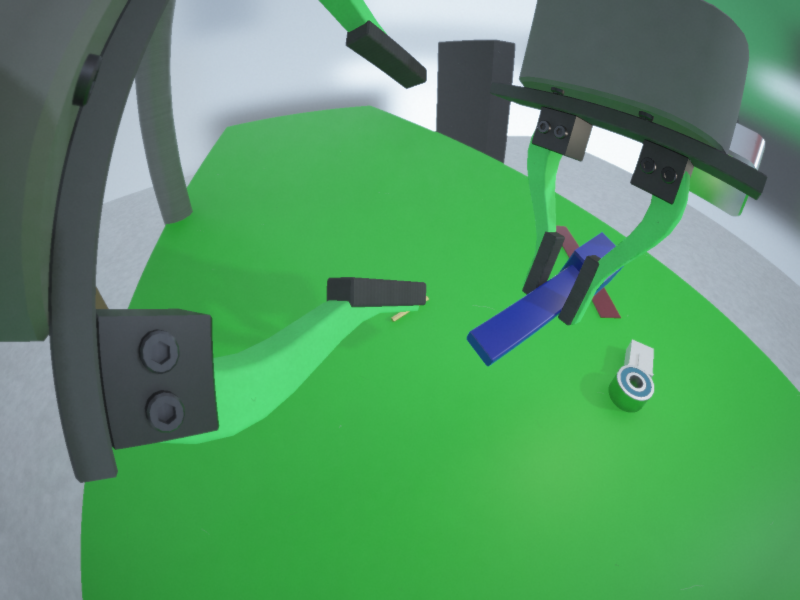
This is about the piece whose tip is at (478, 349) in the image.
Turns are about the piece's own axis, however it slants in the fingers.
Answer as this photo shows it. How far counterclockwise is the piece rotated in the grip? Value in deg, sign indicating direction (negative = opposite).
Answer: -18
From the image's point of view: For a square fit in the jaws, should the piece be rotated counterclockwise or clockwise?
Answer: counterclockwise
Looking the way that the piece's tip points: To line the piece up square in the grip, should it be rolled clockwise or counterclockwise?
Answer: clockwise
